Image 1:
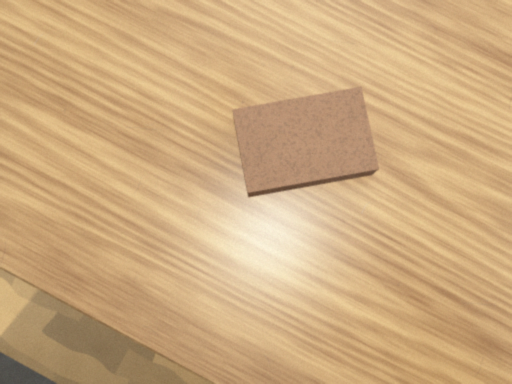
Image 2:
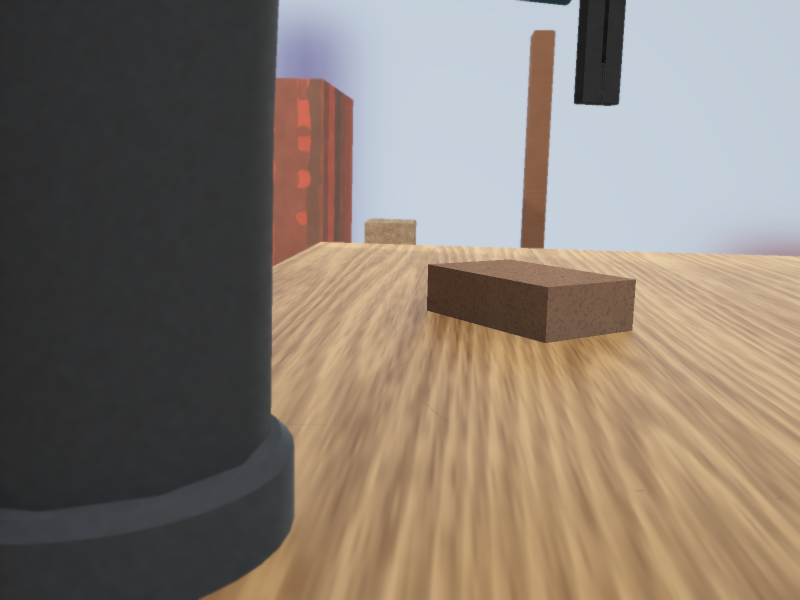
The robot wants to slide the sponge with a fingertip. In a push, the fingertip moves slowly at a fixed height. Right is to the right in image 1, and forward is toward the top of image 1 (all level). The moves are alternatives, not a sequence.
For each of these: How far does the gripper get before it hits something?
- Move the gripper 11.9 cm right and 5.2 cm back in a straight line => All the way
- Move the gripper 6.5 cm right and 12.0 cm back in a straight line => All the way
